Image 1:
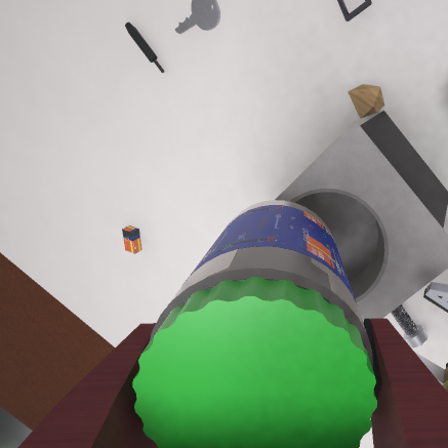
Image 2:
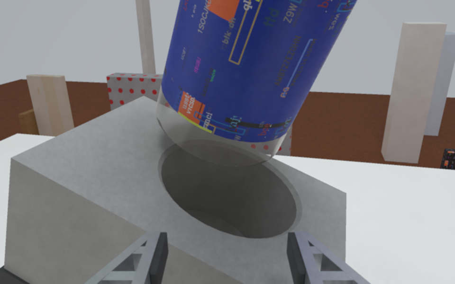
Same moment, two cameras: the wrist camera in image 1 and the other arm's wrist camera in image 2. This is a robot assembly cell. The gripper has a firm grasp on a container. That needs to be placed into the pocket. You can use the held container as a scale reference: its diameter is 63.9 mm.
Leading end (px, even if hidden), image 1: (278, 259)
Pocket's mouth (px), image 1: (326, 252)
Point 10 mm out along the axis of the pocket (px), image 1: (325, 256)
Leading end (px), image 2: (218, 124)
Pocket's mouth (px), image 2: (232, 181)
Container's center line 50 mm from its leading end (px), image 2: (253, 30)
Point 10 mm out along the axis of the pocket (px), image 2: (239, 164)
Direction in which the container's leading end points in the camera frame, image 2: [-0.30, 0.75, 0.59]
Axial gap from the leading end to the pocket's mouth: 16.2 mm
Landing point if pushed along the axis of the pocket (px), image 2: (208, 150)
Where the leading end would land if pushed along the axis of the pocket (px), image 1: (283, 253)
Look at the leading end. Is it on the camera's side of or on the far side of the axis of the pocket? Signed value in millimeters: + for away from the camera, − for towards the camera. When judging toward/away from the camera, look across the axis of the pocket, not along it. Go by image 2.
18.9
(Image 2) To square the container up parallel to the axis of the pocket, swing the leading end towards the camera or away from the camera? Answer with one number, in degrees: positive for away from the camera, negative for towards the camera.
-9
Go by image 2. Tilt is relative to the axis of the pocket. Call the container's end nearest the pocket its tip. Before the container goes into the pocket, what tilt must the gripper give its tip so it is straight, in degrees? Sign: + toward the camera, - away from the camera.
+9°
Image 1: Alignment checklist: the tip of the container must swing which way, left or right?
right
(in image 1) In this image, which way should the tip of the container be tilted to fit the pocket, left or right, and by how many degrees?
Right, 7 degrees
